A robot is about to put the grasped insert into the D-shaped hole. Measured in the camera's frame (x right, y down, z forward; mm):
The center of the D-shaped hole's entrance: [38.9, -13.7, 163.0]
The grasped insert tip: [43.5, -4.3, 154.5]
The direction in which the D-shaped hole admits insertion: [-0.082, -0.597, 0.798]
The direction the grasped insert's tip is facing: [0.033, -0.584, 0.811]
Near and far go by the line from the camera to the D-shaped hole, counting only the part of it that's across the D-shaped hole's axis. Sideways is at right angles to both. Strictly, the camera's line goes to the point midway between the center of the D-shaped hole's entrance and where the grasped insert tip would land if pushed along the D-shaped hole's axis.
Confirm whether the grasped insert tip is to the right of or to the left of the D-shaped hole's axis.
Right

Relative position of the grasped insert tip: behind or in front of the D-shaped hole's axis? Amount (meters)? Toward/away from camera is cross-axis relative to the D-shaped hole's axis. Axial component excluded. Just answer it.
Behind, 0.0039 m

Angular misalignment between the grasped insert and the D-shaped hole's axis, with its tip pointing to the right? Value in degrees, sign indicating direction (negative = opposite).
5

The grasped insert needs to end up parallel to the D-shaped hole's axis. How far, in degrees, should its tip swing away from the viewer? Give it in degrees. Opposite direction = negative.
-4
